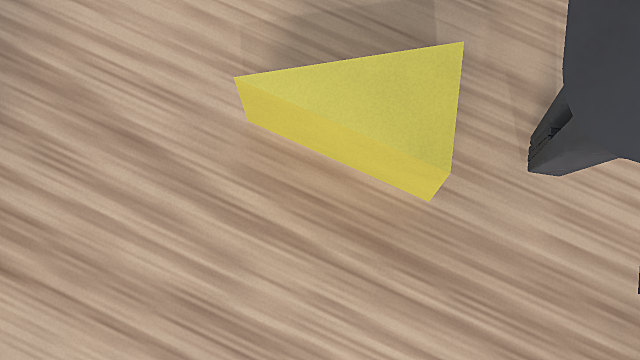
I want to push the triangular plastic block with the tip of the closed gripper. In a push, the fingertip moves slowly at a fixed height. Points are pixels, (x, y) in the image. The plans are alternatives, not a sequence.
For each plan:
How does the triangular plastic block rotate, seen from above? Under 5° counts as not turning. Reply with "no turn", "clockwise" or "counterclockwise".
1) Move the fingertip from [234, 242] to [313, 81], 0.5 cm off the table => clockwise
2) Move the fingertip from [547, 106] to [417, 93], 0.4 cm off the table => counterclockwise
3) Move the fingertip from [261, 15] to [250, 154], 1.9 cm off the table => counterclockwise
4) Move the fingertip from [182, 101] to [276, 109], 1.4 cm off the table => no turn
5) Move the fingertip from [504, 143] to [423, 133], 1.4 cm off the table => no turn
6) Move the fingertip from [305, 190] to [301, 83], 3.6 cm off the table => clockwise
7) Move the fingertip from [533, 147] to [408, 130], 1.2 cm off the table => no turn
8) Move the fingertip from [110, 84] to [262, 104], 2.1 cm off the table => no turn
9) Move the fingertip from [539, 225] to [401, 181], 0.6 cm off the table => clockwise
